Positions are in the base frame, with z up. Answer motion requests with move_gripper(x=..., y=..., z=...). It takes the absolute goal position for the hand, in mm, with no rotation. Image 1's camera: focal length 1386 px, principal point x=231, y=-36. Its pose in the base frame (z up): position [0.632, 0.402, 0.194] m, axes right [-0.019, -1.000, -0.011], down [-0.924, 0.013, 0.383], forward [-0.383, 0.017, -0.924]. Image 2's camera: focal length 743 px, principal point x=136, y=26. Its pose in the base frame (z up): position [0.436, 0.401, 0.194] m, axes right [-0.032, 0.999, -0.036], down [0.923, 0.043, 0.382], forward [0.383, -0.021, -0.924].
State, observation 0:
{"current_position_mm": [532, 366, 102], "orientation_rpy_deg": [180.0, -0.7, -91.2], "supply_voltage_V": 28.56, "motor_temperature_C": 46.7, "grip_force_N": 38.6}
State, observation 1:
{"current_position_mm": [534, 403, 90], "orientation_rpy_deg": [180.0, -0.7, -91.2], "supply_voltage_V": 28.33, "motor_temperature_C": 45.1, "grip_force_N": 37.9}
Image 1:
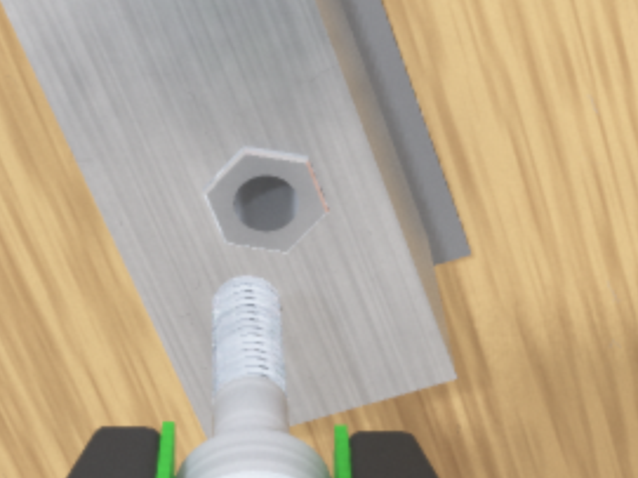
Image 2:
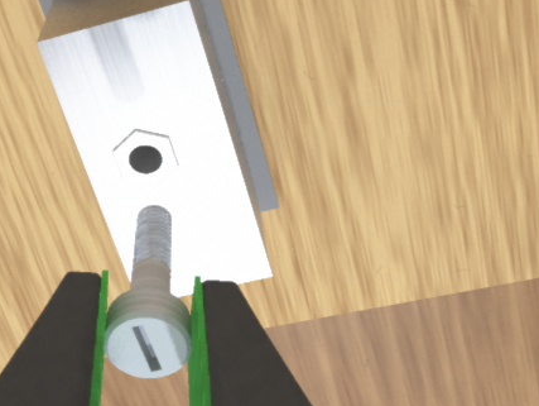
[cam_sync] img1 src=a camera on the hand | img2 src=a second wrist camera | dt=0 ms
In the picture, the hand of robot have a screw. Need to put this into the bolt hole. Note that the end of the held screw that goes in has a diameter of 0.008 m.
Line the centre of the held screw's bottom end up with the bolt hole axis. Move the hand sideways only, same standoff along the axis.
move_gripper(x=533, y=400, z=90)
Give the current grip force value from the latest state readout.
37.9 N
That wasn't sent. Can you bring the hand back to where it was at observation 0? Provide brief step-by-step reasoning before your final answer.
Now at [534, 403, 90]
Move by [-2, -37, 12]
x: 534 - 2 = 532
y: 403 - 37 = 366
z: 90 + 12 = 102
Answer: move_gripper(x=532, y=366, z=102)
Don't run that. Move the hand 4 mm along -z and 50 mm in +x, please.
move_gripper(x=584, y=403, z=86)
